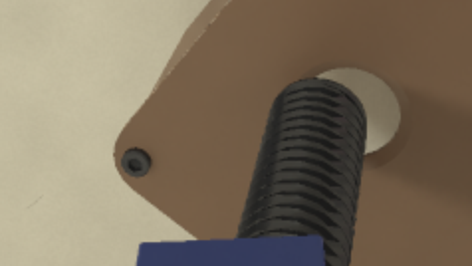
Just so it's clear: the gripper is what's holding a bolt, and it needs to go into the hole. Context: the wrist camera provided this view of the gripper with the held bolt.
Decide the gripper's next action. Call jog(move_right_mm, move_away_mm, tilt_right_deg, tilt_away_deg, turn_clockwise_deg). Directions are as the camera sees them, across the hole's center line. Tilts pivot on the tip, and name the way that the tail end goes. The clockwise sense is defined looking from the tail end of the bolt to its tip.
jog(4.6, 1.0, -1, -5, 0)
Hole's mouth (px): (348, 116)
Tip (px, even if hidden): (319, 117)
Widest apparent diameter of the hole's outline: 103 px
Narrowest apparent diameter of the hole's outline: 89 px
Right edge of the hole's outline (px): (398, 128)
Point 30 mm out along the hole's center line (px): (329, 215)
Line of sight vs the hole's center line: 28°
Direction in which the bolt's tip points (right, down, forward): [0.25, -0.42, 0.87]
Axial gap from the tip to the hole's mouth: 4.2 mm
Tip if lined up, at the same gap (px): (346, 129)
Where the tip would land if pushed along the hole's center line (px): (321, 105)
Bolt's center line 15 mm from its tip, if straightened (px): (308, 163)
